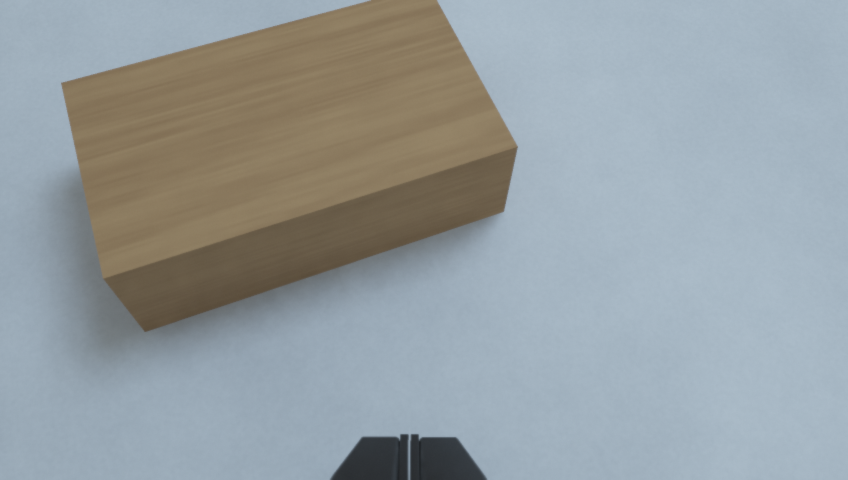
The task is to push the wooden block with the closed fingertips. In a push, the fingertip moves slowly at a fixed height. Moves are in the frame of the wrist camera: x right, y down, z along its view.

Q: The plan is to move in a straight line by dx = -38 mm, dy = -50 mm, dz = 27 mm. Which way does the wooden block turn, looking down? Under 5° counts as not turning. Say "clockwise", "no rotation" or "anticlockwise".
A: clockwise

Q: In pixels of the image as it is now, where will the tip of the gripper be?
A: (186, 122)

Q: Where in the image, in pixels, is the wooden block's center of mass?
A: (293, 150)

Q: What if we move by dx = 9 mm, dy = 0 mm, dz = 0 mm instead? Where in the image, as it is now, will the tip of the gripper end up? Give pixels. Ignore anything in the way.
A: (473, 463)
